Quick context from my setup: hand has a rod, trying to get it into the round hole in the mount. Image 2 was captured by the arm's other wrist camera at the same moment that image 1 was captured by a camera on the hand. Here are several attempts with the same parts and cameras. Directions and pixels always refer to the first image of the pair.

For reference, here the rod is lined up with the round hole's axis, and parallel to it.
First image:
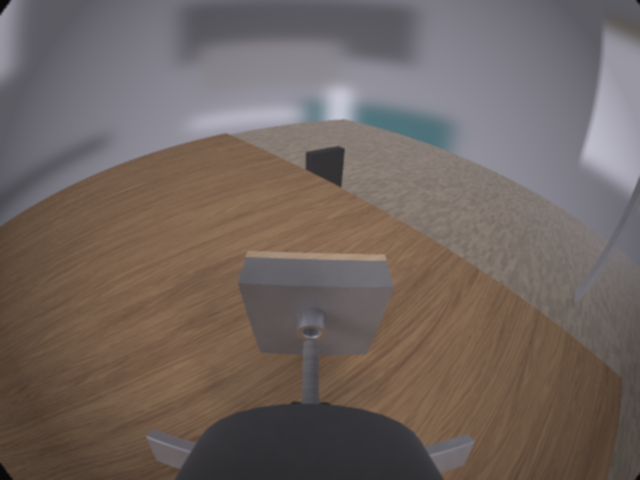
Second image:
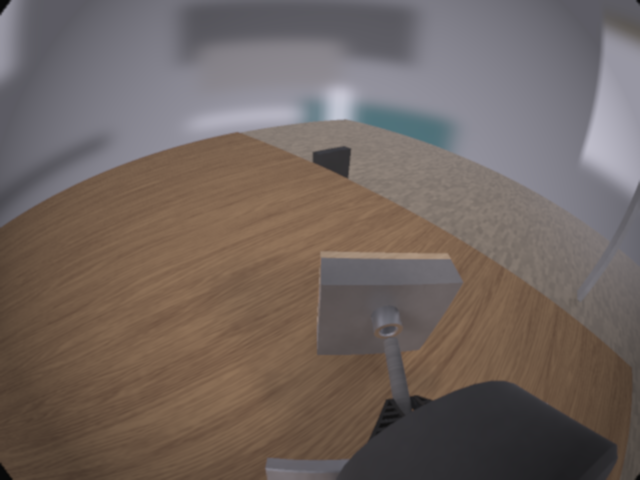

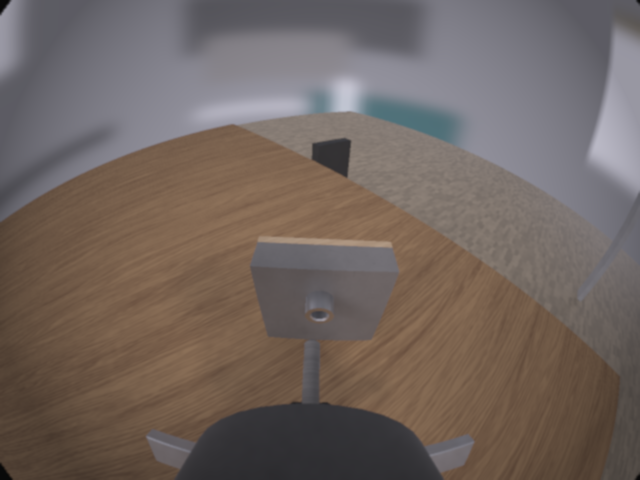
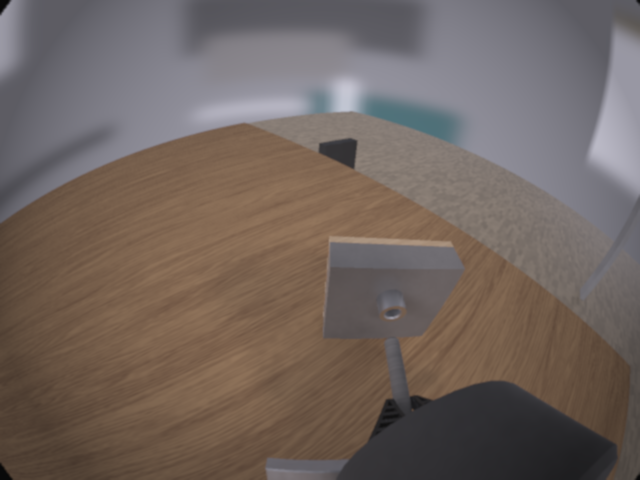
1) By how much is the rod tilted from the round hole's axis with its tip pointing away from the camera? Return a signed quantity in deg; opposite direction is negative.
2
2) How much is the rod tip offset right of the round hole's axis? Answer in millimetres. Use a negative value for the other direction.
-3.6
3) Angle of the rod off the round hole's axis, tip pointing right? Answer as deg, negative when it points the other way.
0
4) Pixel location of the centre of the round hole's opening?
[319, 316]
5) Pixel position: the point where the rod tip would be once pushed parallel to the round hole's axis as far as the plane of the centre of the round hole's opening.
[313, 317]

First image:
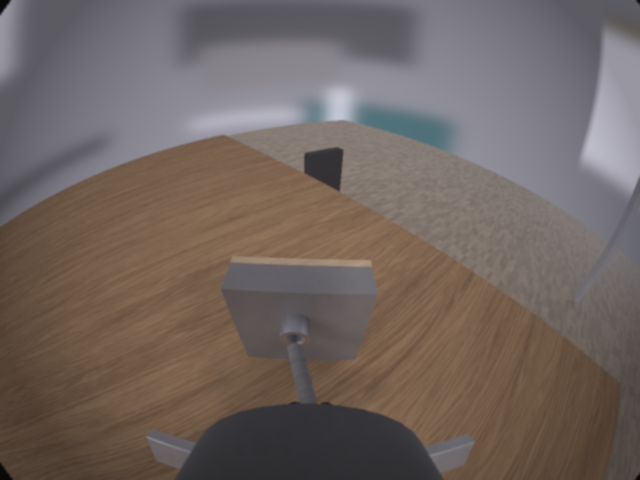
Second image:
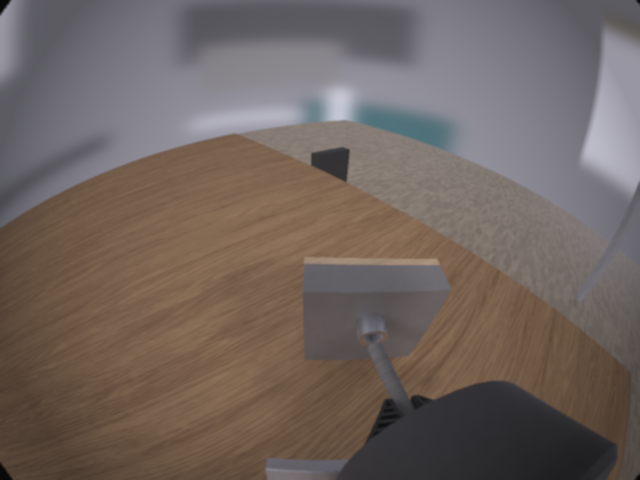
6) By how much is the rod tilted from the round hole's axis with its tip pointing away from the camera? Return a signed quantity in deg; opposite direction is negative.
6
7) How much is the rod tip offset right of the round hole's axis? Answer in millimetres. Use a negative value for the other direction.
0.2
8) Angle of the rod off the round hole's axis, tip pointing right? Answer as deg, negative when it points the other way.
-13
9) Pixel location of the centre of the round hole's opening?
[294, 339]
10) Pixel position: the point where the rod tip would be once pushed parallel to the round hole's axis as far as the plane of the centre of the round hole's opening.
[294, 341]

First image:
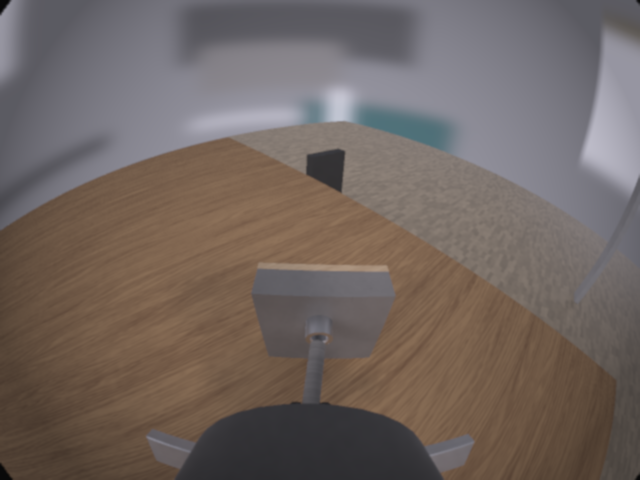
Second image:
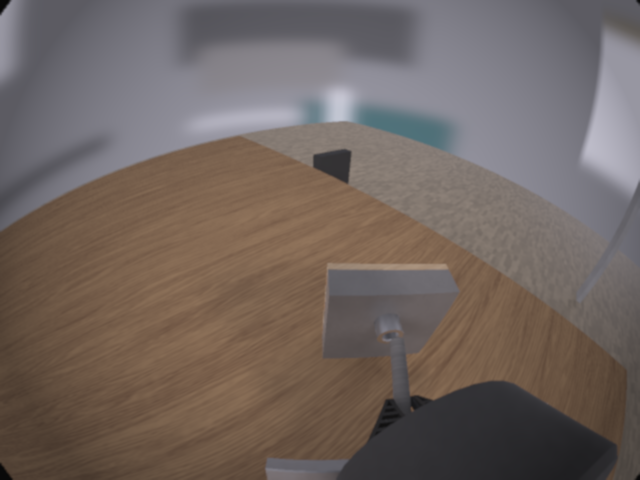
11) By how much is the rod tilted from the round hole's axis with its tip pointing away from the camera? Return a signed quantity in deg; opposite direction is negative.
0
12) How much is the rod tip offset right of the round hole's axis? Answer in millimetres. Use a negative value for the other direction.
-0.6
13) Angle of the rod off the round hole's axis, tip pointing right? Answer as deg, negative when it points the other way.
6
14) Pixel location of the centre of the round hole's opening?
[319, 339]
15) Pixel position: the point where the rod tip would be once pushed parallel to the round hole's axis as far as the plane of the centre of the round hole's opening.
[318, 329]

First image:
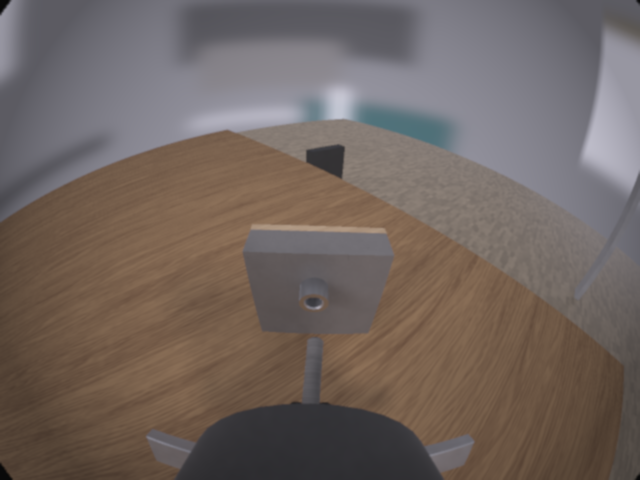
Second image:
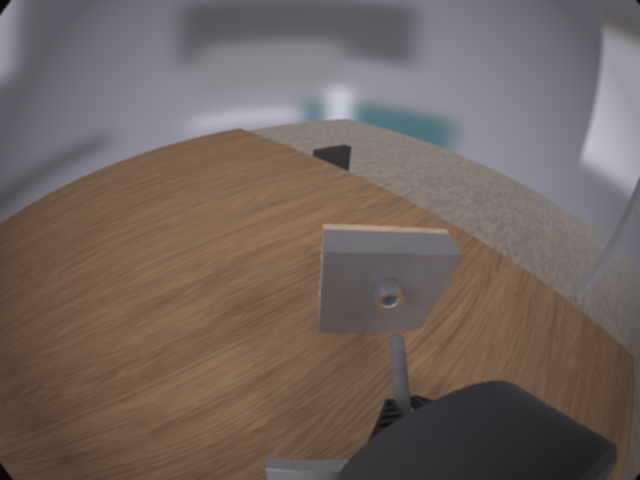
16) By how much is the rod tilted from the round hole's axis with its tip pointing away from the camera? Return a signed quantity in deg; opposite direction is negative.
-6
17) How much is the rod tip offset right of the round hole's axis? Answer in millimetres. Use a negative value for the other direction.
1.3
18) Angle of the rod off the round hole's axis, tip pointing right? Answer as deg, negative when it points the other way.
4
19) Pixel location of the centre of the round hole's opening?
[313, 303]
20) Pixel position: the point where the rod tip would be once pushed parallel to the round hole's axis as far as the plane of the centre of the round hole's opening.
[315, 309]

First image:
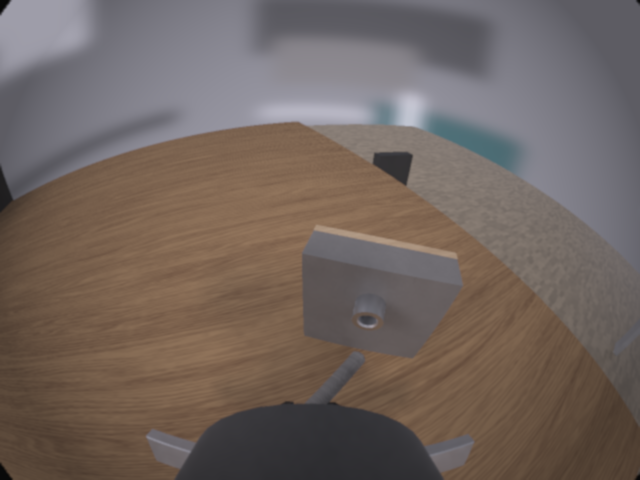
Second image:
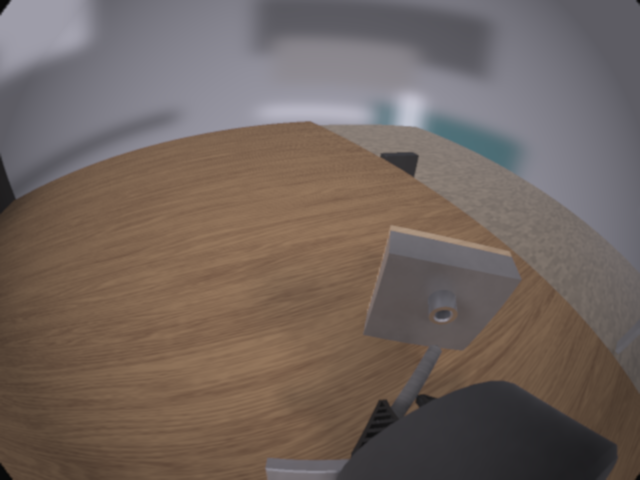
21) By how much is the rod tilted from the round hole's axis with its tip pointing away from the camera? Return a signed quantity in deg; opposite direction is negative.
1
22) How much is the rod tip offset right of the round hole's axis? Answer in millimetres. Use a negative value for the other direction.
-0.3
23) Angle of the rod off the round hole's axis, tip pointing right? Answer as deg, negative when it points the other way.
26
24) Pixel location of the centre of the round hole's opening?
[367, 321]
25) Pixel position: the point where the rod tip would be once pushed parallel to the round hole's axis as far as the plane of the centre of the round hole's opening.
[364, 334]
